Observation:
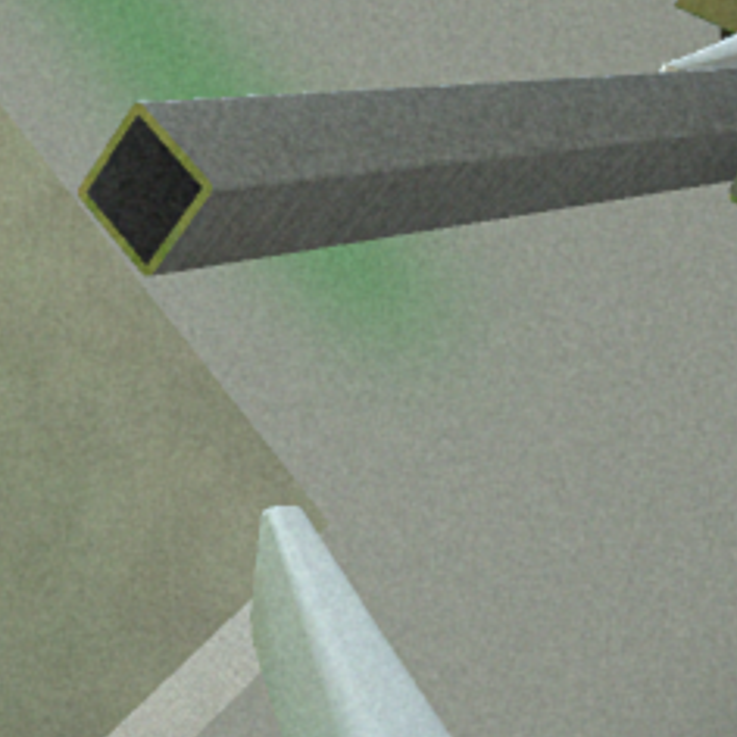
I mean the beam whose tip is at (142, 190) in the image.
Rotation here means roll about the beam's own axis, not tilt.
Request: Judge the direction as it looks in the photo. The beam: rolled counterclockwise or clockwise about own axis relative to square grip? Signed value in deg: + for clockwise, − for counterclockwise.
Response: +15

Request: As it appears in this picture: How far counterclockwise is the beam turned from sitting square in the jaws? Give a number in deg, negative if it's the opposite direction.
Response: -15

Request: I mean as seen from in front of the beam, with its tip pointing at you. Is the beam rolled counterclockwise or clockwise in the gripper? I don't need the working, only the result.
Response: clockwise
